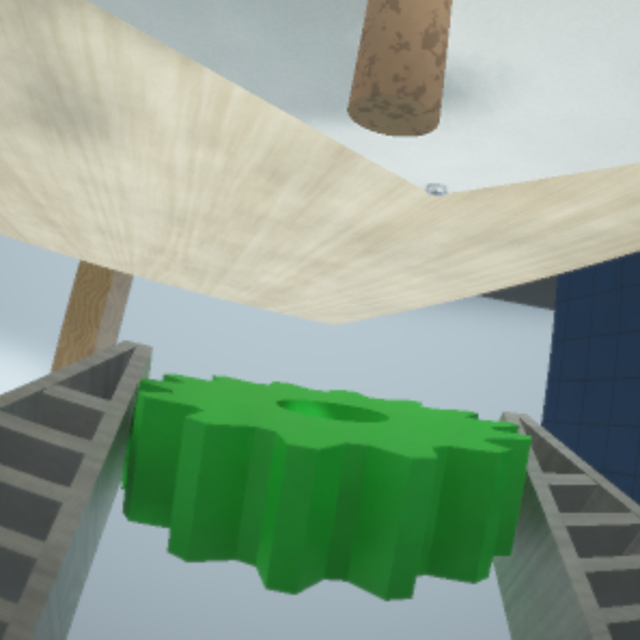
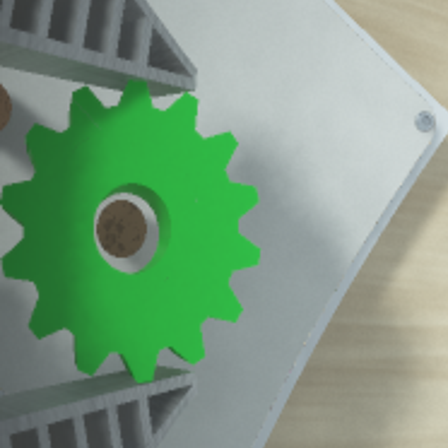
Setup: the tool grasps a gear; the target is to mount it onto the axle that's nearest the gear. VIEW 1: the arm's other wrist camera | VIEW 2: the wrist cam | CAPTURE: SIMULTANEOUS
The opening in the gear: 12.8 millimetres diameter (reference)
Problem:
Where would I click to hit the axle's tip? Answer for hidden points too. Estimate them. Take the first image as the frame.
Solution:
[393, 117]
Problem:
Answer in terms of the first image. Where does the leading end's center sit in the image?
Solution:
[332, 410]
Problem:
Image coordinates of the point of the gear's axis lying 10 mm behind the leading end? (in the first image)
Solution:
[320, 493]
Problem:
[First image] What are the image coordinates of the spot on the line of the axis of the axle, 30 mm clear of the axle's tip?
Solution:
[352, 357]
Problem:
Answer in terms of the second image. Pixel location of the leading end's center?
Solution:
[124, 233]
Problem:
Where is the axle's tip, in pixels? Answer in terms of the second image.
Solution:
[121, 228]
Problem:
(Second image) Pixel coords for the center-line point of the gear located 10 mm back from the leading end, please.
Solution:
[130, 229]
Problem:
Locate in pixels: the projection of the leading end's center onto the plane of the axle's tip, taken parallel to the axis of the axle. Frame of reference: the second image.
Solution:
[125, 233]
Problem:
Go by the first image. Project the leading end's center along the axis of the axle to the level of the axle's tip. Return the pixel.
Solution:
[384, 118]
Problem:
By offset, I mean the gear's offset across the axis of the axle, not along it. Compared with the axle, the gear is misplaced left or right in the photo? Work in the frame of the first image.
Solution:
Left
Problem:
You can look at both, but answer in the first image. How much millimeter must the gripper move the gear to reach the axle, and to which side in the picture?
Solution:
1.0 mm to the right
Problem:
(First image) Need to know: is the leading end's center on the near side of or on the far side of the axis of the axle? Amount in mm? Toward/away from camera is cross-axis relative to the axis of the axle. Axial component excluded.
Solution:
Far side, 0.7 mm
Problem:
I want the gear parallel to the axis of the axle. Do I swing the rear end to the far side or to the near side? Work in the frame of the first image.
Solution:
Near side
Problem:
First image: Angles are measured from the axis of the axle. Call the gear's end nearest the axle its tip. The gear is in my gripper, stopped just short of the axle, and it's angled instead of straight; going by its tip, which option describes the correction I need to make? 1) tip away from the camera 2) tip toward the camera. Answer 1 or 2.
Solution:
1
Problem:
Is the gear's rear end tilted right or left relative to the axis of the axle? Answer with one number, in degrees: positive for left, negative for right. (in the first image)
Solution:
-2
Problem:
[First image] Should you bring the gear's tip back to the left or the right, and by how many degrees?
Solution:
The right, 2°
